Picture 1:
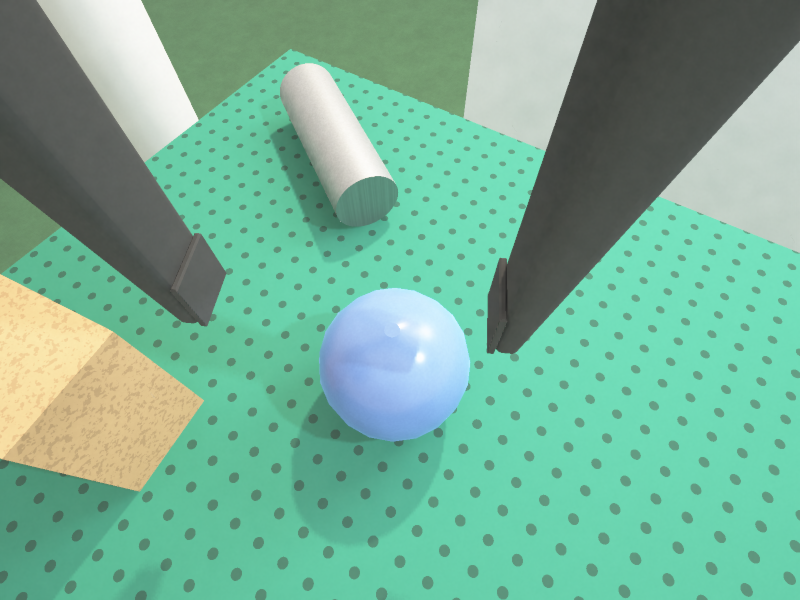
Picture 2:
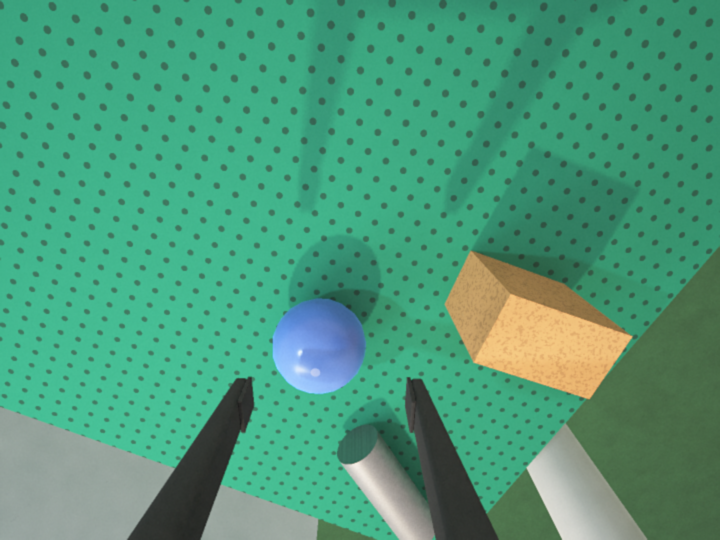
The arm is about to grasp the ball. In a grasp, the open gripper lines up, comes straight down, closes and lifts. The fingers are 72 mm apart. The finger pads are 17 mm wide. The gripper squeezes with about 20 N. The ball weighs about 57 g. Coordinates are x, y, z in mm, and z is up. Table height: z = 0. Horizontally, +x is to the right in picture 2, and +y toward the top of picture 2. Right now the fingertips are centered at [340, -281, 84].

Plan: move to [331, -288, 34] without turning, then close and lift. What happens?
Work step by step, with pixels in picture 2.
Open fingertips: [257, 346] and [378, 347]
Their height above the table: 34 mm
Way in: clear.
The fingers overlap it by 22 mm from their tips.
Width at the pads: 54 mm
Once gripped, the pads press on it about 10° from head-on.
Weight: about 57 g
Center of mass: [319, 344], 2 mm horizontally from the middle of where it's gripped
The pads can hold that.
Answer: It's held firmly, and lifts cleanly.

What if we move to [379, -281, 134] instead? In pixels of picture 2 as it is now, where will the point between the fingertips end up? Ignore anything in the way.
[430, 481]

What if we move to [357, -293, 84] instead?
[364, 411]

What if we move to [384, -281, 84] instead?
[421, 390]

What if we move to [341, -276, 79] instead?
[330, 376]

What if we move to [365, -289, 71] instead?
[379, 386]

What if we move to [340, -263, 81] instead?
[329, 354]

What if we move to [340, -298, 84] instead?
[330, 418]

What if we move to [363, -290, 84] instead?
[377, 405]
